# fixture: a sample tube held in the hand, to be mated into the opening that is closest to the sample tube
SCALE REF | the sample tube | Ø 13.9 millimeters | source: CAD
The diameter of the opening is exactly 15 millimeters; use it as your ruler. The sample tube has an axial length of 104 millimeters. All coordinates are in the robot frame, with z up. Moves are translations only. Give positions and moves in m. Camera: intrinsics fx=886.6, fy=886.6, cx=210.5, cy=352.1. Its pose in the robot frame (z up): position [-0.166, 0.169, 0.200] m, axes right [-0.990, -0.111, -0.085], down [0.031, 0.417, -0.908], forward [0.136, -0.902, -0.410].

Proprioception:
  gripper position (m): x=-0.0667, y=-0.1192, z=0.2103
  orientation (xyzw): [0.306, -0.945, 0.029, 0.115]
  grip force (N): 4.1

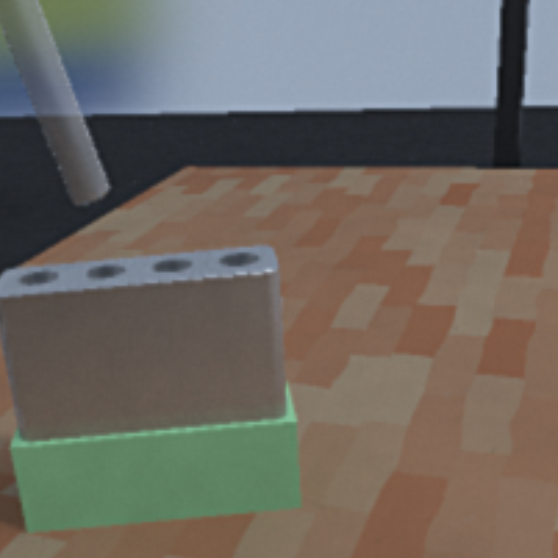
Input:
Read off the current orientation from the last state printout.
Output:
[0.306, -0.945, 0.029, 0.115]
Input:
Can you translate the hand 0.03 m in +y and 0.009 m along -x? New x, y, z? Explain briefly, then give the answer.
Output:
Now at x=-0.0667, y=-0.1192, z=0.2103
Move by x=-0.0090, y=0.0300, z=0.0000
x: -0.0667 - 0.0090 = -0.0757
y: -0.1192 + 0.0300 = -0.0892
z: 0.2103 + 0.0000 = 0.2103
Answer: x=-0.0757, y=-0.0892, z=0.2103
